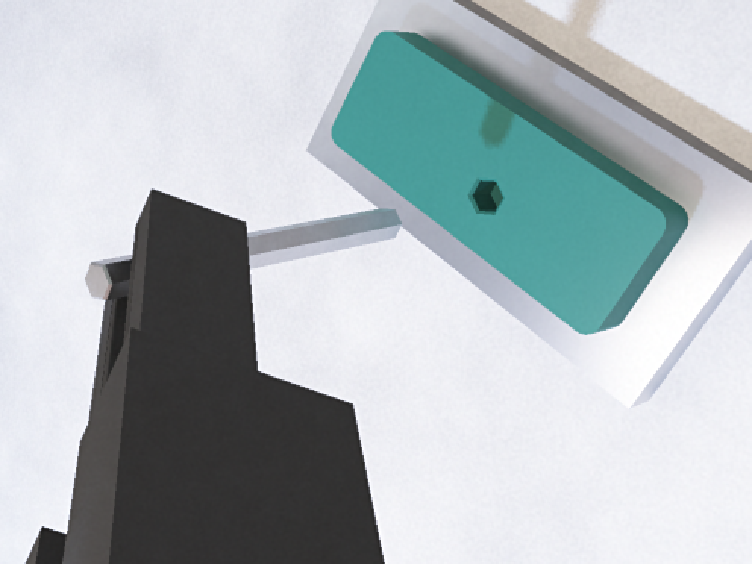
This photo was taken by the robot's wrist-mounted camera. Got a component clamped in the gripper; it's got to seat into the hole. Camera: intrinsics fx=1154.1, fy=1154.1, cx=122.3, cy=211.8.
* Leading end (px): [389, 222]
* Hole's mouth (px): [486, 196]
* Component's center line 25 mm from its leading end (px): [294, 241]
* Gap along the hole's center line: 23 mm
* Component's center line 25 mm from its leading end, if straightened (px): [294, 233]
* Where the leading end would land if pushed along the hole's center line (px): [465, 214]
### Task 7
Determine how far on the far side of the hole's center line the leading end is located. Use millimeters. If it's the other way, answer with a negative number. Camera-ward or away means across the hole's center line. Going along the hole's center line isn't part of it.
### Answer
+5
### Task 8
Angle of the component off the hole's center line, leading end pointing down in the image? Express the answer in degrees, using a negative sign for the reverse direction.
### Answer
-3
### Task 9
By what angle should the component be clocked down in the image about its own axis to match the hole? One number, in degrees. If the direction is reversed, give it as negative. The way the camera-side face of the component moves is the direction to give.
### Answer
0
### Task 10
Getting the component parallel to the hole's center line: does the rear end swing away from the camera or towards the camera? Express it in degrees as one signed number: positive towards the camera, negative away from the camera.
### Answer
0
